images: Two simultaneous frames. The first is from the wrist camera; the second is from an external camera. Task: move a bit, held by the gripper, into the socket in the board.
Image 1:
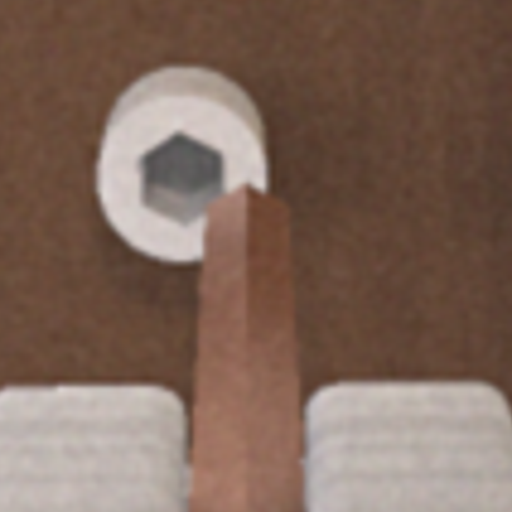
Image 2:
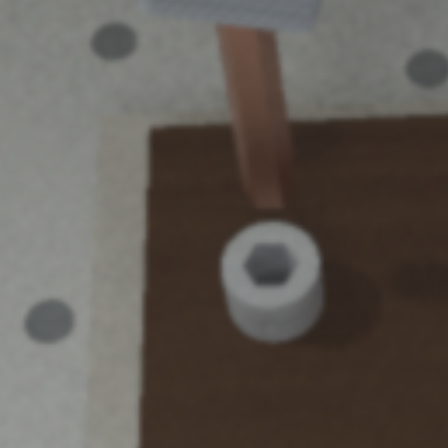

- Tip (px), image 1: [247, 226]
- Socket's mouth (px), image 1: [182, 179]
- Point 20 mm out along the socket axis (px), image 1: [172, 292]
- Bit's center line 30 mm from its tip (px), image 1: [247, 436]
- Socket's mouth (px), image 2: [270, 264]
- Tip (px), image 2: [270, 190]
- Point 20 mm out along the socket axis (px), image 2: [251, 151]
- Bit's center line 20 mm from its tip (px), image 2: [251, 67]
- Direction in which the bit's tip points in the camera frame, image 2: [-0.02, 0.53, 0.85]
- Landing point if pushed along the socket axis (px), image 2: [277, 231]
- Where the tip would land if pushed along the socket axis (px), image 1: [247, 186]
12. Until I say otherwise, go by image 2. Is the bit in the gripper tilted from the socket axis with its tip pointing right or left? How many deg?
0°
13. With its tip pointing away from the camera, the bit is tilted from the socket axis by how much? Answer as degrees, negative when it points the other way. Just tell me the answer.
0
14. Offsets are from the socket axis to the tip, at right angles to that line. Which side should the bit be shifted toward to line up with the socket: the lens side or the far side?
the lens side
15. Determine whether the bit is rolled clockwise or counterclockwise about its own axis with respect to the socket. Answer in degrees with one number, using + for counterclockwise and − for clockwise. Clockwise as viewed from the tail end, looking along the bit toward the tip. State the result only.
-3
